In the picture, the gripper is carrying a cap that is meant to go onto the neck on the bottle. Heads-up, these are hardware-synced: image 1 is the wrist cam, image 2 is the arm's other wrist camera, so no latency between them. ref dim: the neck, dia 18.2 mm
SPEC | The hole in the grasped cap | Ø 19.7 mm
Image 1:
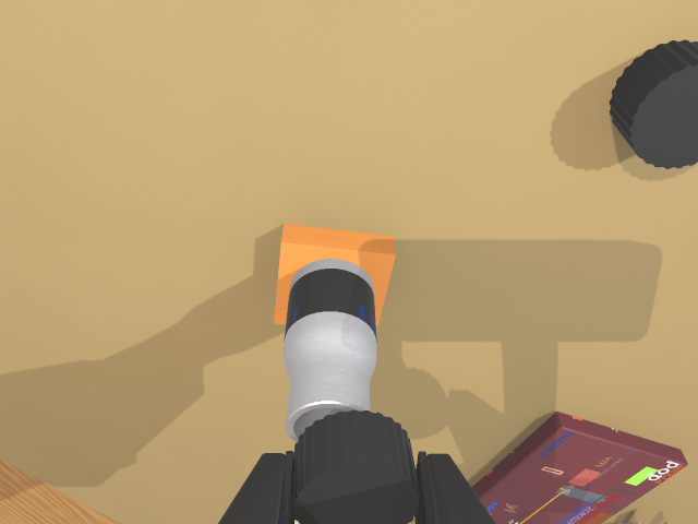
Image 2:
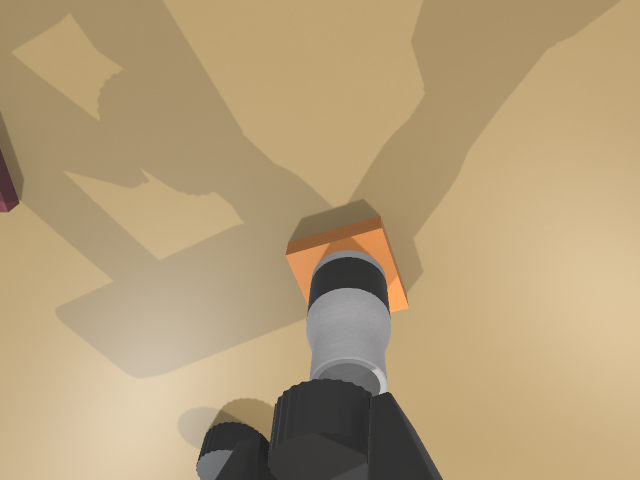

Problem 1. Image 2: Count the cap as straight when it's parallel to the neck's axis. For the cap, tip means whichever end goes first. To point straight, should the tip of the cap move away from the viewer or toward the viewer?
away
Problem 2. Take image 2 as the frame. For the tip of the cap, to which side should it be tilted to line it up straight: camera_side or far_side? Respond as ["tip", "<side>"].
["tip", "far_side"]
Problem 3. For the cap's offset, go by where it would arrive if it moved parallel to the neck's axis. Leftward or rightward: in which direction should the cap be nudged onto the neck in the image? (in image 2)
Rightward
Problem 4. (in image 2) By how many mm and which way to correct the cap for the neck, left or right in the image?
4.5 mm right
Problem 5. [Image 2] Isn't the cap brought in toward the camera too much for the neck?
No
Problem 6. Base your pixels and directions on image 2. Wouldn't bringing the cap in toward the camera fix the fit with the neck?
Yes
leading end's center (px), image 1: (352, 451)
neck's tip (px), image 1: (328, 428)
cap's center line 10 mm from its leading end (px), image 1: (356, 493)
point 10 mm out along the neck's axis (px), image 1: (327, 471)
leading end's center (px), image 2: (327, 413)
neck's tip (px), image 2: (348, 387)
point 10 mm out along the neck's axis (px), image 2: (347, 421)
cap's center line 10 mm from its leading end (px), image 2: (326, 453)
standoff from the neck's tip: 5.5 mm
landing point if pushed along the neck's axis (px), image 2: (328, 394)
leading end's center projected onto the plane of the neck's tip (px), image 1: (352, 428)
